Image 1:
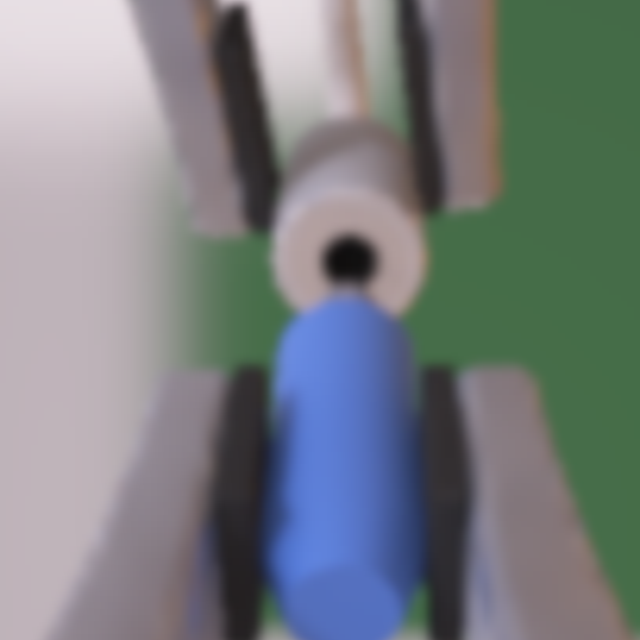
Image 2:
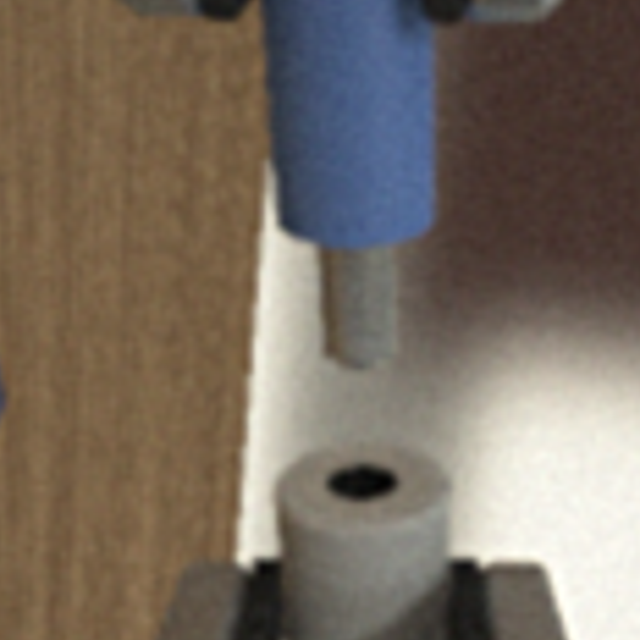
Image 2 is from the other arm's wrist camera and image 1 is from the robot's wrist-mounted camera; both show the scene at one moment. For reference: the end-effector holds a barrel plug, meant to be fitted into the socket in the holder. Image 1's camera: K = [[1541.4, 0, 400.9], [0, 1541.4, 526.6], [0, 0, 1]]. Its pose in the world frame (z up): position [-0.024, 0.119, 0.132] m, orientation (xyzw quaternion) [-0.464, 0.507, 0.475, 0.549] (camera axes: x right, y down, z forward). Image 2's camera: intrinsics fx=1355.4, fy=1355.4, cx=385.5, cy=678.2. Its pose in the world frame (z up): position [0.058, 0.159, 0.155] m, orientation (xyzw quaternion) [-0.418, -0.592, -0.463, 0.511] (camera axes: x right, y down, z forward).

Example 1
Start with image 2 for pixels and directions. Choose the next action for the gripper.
It's lined up and straight, so guide it straight in.
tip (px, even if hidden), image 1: (348, 309)
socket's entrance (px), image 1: (349, 262)
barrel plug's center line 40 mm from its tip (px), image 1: (344, 544)
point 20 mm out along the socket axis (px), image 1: (348, 350)
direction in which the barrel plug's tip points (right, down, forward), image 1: [-0.02, -0.52, 0.85]
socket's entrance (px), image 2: (362, 482)
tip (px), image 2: (358, 359)
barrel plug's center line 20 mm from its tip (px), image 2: (350, 86)
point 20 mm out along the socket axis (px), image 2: (354, 244)
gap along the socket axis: 10.9 mm
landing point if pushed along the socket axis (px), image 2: (362, 482)
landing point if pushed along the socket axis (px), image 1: (349, 263)
